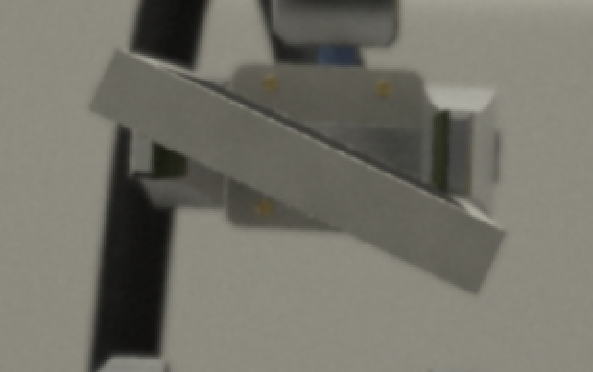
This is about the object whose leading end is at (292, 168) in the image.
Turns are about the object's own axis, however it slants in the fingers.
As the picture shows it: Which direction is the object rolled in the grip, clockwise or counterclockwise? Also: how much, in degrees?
Clockwise, 22°
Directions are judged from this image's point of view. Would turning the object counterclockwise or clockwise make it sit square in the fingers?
Counterclockwise
